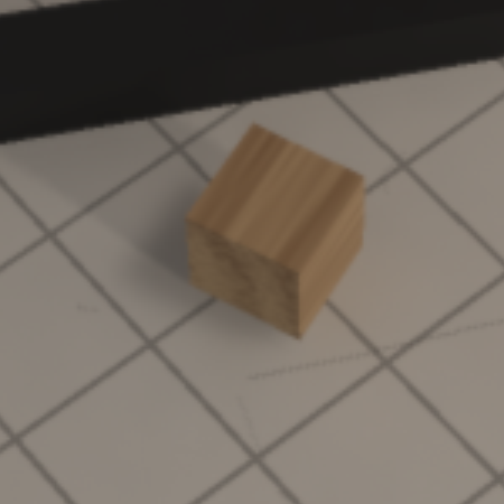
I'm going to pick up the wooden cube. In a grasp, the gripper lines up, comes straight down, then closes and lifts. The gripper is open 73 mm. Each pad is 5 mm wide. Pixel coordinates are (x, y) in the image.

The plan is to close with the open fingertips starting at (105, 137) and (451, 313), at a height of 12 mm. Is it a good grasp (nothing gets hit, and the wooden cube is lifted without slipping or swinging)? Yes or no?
Yes
